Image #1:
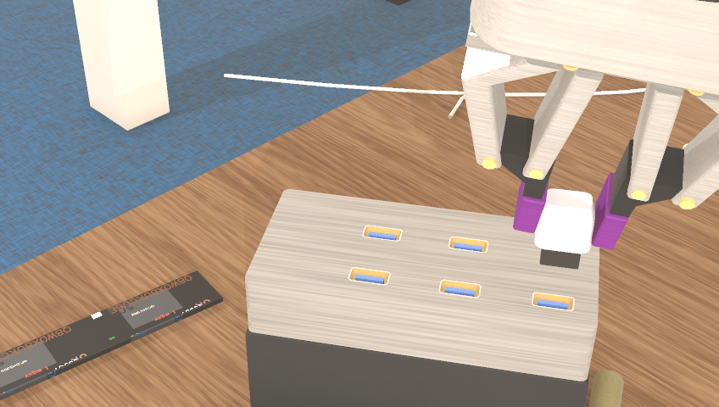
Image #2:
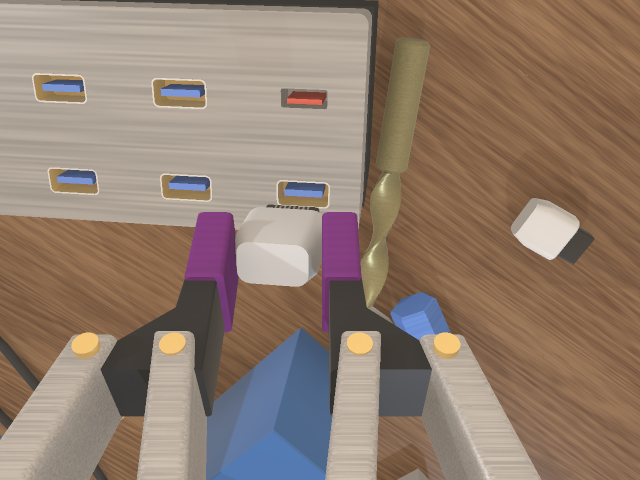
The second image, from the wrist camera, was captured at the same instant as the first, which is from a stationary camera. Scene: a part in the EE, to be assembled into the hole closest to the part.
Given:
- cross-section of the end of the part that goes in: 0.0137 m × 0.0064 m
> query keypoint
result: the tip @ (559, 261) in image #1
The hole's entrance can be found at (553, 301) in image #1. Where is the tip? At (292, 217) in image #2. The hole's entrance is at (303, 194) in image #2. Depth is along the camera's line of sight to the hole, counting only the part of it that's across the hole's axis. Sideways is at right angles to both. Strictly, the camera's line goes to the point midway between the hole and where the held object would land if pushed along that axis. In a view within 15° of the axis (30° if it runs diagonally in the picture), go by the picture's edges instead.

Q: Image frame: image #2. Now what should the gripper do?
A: It's lined up and straight, so slide it straight in.
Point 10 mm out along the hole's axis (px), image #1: (556, 280)
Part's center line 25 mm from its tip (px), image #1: (567, 205)
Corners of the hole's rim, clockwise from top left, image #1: (534, 292), (573, 297), (572, 310), (532, 305)
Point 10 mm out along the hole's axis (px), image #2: (297, 206)
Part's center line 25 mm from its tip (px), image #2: (274, 258)
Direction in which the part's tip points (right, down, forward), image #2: [0.12, -0.40, 0.91]
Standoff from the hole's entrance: 18.6 mm
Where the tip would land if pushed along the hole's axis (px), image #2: (302, 193)
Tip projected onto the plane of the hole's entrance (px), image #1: (553, 301)
